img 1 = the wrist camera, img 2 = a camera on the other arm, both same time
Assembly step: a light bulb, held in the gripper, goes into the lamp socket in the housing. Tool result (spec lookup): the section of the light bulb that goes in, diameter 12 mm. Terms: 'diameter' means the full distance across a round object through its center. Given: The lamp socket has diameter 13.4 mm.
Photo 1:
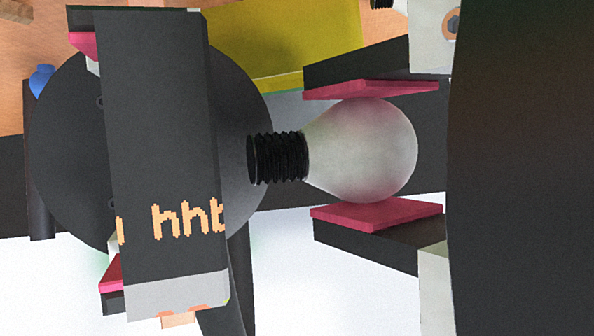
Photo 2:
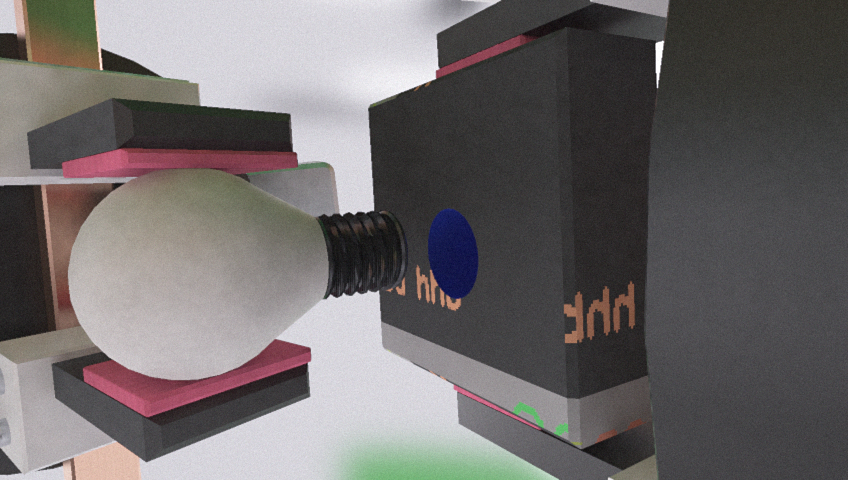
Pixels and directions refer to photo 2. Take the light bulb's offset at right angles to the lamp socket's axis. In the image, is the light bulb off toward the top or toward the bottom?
Top
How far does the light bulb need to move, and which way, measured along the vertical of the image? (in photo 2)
2 mm toward the bottom
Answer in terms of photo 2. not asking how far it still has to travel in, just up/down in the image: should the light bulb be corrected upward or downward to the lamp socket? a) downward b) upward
a
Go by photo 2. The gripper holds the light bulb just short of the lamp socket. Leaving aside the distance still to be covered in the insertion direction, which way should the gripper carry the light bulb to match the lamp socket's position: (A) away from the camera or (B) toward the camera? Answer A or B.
B
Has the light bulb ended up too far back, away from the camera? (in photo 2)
Yes
